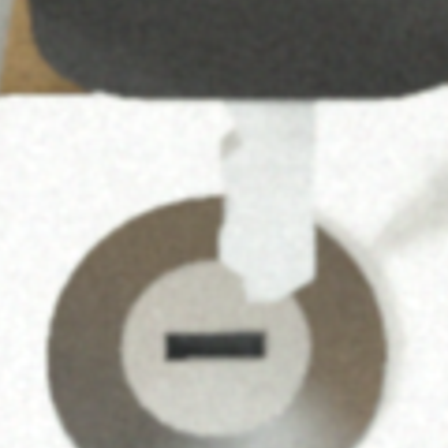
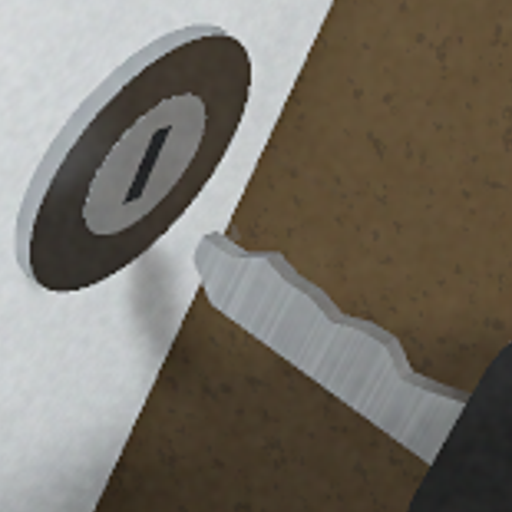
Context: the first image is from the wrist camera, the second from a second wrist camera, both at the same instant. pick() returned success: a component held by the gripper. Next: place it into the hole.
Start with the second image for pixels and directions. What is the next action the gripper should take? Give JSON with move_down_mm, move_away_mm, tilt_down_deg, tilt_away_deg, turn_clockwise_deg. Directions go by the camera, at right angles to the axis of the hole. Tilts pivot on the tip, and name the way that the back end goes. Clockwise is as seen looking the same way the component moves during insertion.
{"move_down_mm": -2.3, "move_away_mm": -2.2, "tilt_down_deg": 0, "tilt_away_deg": 0, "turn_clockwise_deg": -1}
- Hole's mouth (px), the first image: (215, 346)
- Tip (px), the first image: (261, 287)
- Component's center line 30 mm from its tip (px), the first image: (261, 22)
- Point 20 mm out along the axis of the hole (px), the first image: (211, 188)
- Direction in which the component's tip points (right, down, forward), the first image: [0.00, 0.71, 0.71]
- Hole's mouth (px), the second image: (146, 164)
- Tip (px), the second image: (204, 244)
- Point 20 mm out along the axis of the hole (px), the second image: (355, 315)
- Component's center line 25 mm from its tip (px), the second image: (468, 435)
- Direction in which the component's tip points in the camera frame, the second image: [-0.82, -0.55, 0.17]
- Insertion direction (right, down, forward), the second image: [-0.82, -0.55, 0.17]
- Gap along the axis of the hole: 7 mm
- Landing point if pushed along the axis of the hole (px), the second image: (137, 195)
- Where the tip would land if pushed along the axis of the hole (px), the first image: (261, 336)
